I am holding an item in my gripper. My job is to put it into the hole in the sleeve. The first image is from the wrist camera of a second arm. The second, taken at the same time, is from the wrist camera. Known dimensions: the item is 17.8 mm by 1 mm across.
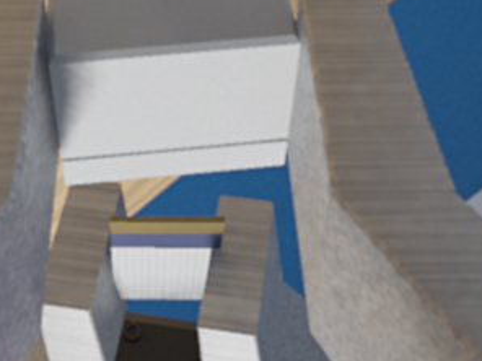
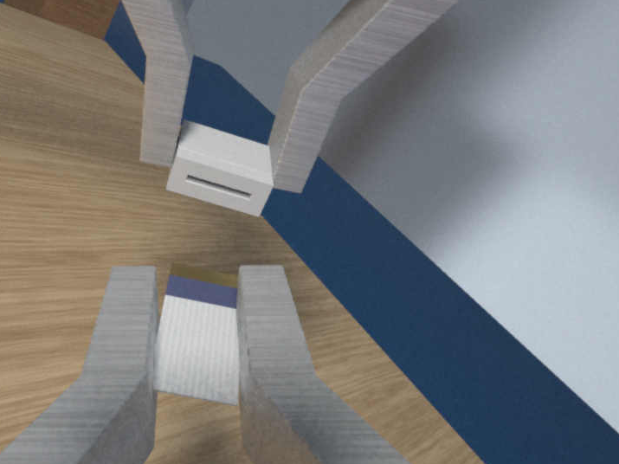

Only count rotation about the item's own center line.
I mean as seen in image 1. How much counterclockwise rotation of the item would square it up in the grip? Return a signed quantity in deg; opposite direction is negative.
-10
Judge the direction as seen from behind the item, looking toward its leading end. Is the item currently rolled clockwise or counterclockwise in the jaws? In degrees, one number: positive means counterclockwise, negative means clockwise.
-10
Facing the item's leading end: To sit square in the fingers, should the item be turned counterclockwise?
No
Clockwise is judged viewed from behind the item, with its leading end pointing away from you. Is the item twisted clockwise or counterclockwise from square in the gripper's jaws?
Clockwise
